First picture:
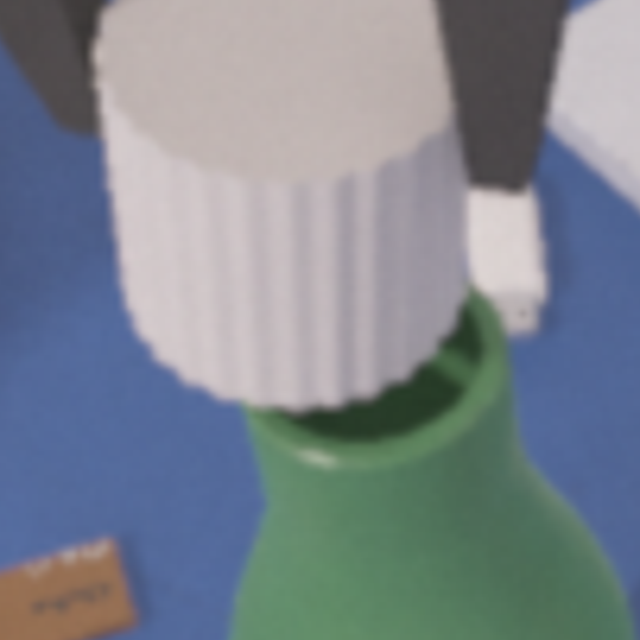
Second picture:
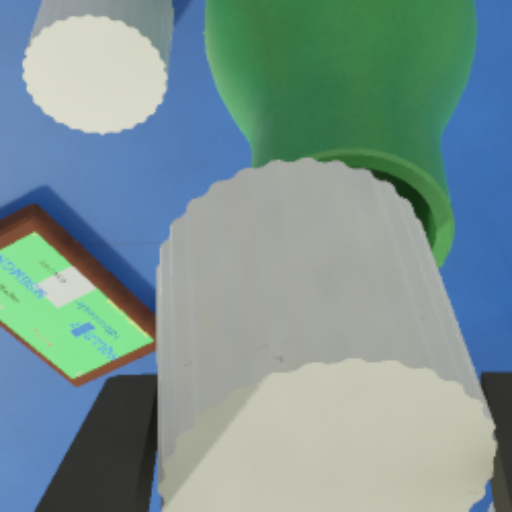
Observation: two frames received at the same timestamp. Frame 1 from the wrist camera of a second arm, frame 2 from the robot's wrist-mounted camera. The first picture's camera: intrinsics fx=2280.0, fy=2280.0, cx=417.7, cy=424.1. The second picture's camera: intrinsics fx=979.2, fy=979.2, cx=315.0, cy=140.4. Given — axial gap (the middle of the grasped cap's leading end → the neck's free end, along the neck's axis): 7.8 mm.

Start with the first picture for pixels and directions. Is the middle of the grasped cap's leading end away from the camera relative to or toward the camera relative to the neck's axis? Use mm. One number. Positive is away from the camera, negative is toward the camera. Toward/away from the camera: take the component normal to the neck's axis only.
4.6

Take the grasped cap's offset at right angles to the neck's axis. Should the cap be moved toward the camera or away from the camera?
toward the camera

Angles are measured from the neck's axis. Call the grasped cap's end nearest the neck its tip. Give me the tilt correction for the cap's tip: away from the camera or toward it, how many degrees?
Toward the camera, 3°

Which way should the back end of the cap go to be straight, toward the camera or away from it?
Away from the camera, by 3°.

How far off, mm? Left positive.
5.2 mm

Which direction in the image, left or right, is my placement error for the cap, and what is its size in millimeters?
Left, 5.2 mm

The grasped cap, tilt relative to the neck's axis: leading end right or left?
left

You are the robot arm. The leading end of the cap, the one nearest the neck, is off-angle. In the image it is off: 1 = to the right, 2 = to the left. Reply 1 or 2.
2
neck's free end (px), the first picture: (370,353)
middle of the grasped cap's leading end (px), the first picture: (295,273)
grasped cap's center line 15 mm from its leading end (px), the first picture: (291,160)
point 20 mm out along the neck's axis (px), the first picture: (341,204)
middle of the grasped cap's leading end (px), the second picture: (293,269)
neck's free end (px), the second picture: (350,236)
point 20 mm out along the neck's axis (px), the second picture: (356,358)
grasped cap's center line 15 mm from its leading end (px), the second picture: (311,366)
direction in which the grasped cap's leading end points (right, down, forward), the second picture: [-0.14, -0.55, 0.82]
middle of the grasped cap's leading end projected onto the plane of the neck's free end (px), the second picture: (294,225)
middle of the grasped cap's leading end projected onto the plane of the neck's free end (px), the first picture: (308,328)

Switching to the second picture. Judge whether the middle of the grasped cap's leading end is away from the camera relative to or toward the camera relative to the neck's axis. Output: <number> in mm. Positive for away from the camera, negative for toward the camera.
-1.8

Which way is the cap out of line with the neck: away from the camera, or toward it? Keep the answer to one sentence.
It is out of line toward the camera.
